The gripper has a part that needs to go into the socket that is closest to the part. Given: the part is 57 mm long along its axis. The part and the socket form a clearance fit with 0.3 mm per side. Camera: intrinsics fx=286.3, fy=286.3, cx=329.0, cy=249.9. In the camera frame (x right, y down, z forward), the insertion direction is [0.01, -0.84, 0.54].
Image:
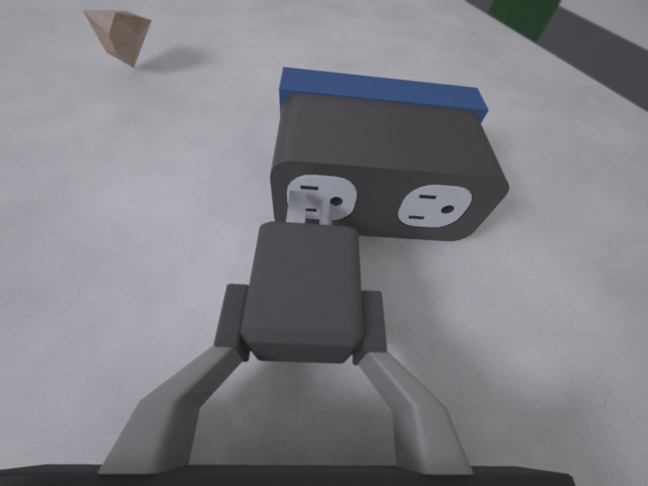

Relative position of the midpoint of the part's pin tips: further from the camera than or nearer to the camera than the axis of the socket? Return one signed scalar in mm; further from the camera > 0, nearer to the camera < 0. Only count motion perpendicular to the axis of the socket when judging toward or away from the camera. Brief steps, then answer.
Leading end at [311, 204], socket at [321, 200]
Gap along the axis ≈ 2.0 mm
Pushed straight in, it lands at [311, 200]
Its miss has a component of 0.6 px further from the camera
Scale that way ≈ 1.72 px/mm
Offset = 0.6 / 1.72 = 0.3 mm
Final answer: 0.3
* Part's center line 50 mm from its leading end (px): [303, 328]
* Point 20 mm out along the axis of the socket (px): [320, 241]
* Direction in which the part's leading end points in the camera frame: [0.01, -0.84, 0.54]
